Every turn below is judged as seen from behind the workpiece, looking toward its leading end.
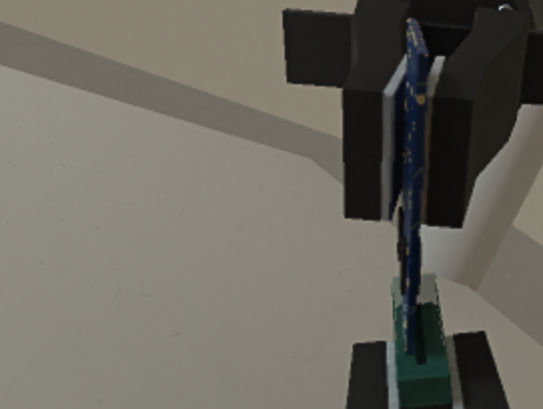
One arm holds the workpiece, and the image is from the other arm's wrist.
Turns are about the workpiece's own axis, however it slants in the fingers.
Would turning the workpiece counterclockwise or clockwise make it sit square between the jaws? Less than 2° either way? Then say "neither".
clockwise

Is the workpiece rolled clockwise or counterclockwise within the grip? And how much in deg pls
counterclockwise, 9°
